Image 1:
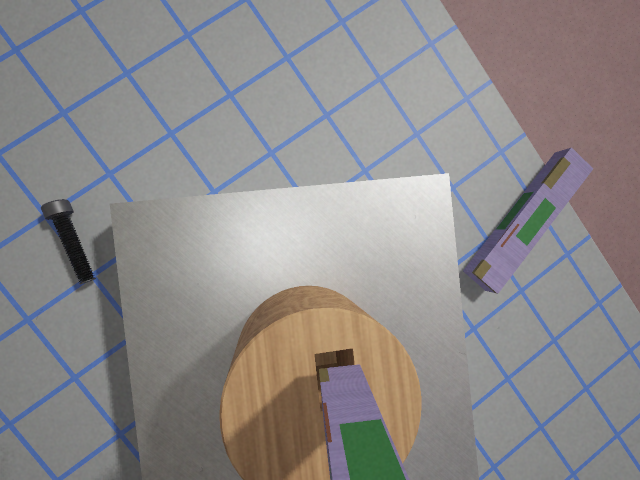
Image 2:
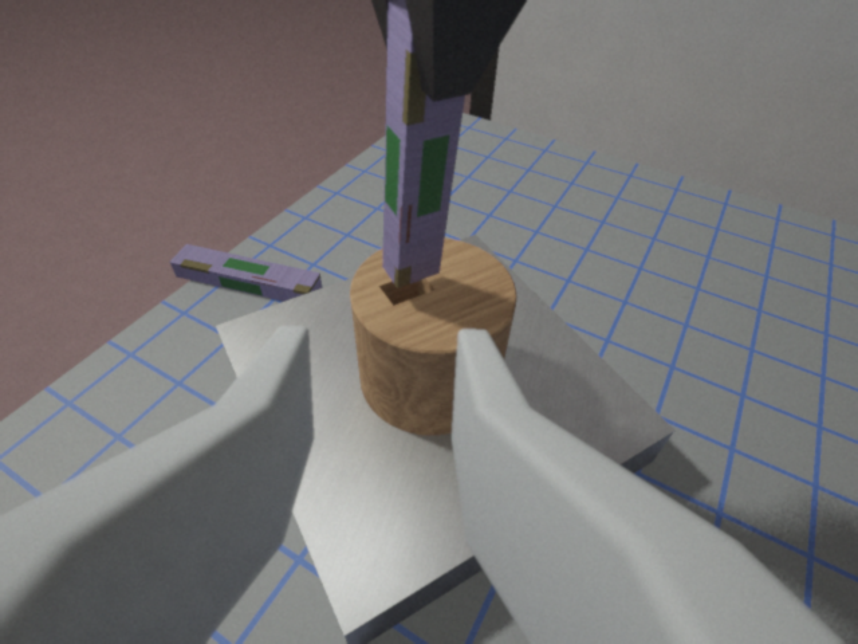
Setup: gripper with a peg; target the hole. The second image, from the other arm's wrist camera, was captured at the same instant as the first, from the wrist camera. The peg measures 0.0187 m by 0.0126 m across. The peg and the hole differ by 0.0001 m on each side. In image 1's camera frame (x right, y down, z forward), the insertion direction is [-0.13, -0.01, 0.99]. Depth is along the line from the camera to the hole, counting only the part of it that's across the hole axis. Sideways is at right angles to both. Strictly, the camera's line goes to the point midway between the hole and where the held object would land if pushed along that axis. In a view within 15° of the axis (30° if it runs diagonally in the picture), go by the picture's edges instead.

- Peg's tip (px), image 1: (342, 396)
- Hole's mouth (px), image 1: (336, 379)
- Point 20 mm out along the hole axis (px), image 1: (349, 407)
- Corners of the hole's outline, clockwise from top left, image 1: (314, 353), (352, 348), (358, 404), (320, 411)
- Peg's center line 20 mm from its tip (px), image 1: (351, 433)
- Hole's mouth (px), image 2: (406, 287)
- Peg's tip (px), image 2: (411, 270)
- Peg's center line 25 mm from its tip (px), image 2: (415, 219)
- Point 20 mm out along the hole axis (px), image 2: (406, 248)
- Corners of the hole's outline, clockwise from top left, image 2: (378, 286), (419, 271), (435, 289), (393, 306)
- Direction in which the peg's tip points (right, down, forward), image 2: [-0.09, 0.63, 0.77]
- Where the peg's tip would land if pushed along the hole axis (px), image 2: (411, 286)
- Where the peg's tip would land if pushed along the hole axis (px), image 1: (336, 385)
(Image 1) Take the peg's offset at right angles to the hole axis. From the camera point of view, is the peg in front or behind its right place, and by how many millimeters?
Behind, 2 mm
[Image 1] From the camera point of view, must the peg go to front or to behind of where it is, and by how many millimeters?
To front, 2 mm
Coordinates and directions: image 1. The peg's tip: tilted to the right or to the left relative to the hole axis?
Right
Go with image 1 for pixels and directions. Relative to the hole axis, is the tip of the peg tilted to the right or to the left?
Right
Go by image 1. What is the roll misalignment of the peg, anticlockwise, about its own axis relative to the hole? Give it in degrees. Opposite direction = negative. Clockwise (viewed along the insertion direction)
-1
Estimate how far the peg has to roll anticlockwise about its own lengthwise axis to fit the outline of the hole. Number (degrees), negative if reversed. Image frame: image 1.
1
